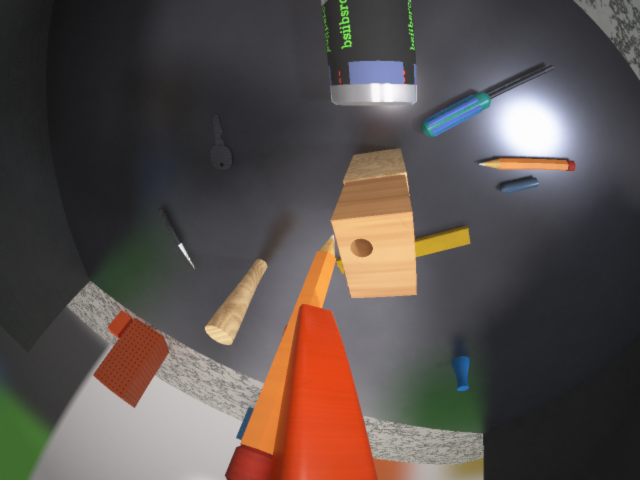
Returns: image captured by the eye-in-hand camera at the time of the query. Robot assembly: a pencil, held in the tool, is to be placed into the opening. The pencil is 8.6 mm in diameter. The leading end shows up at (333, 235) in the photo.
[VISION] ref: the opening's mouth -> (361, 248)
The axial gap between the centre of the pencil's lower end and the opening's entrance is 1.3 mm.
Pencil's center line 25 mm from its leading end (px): (319, 275)
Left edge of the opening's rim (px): (350, 245)
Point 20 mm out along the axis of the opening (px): (356, 280)
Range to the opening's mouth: 11.0 cm
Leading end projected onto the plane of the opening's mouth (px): (333, 233)
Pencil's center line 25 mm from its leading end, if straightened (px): (319, 275)
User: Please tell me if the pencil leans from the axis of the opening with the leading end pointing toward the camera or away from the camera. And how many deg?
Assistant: 0°
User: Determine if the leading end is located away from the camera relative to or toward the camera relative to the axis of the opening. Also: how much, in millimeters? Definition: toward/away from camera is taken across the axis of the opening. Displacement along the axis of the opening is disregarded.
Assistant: Toward, 3.7 mm
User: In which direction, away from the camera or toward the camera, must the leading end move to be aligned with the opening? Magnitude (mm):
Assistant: Away, 3.7 mm
